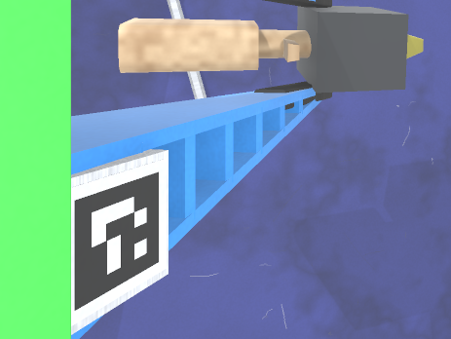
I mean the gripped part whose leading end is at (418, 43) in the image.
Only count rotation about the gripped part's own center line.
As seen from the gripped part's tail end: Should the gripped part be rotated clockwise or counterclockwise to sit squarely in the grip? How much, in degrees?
7° counterclockwise
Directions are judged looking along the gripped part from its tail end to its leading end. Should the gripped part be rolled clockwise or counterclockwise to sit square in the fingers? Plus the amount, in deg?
7° counterclockwise
